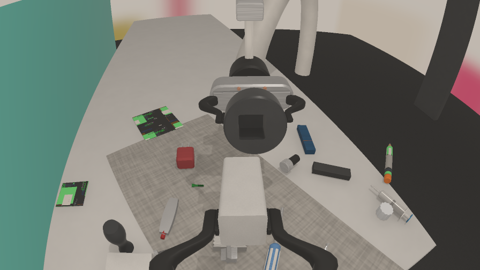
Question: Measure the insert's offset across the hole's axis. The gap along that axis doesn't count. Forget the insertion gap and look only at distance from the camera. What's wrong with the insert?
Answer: Too far from the camera.
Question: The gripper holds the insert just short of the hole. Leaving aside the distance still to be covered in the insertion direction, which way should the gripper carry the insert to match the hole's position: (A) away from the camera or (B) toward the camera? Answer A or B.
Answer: B
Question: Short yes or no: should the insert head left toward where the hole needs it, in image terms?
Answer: No
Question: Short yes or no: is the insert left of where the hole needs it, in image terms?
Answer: Yes
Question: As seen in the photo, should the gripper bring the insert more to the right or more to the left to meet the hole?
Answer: It should bring it more to the right.
